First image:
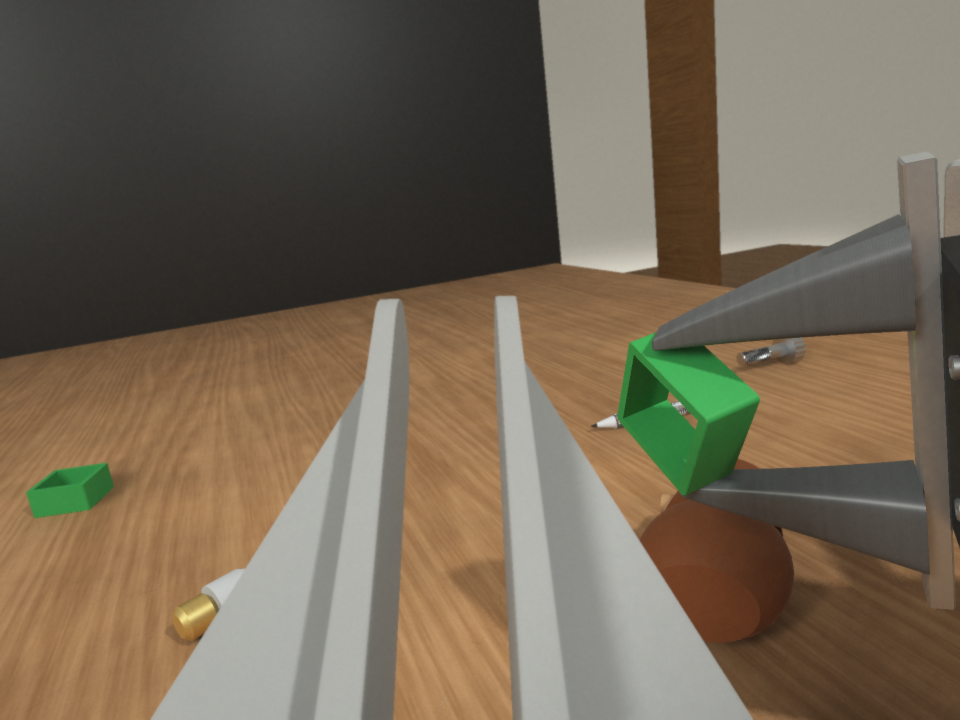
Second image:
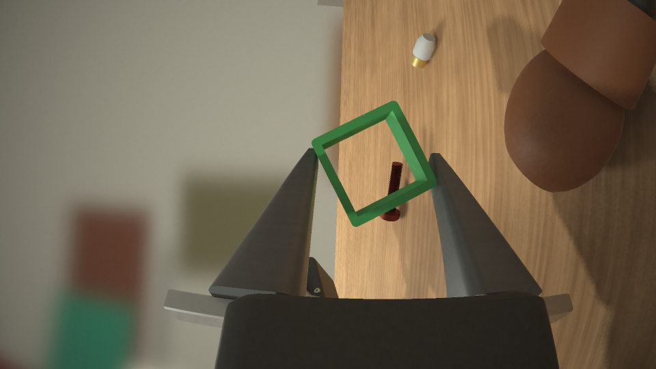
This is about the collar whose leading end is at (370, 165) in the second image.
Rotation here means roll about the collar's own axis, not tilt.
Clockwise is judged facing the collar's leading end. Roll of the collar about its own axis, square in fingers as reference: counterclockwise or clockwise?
clockwise
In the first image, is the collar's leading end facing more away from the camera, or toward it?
toward
